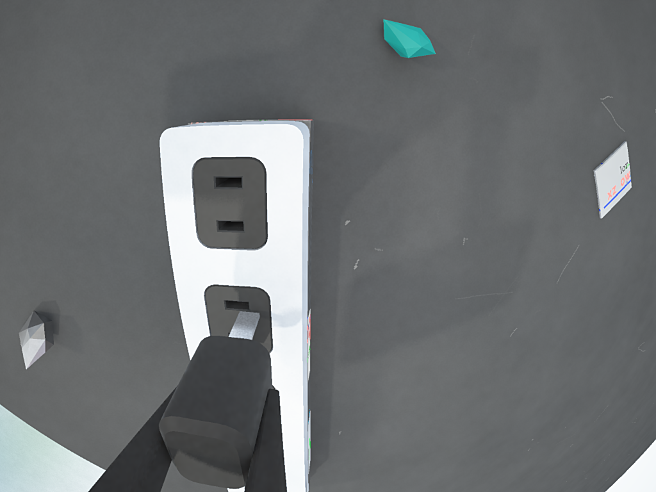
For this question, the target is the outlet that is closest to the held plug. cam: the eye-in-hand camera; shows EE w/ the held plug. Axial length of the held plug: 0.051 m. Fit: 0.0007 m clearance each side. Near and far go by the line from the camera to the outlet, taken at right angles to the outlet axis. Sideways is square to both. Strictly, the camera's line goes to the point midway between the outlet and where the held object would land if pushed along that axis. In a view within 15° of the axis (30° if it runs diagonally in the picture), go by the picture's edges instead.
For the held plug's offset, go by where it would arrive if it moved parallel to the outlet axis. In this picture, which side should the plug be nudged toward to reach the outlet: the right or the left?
It should be nudged toward the left.
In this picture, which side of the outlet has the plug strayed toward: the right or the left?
It has strayed toward the right.
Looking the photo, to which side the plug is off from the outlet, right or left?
Right
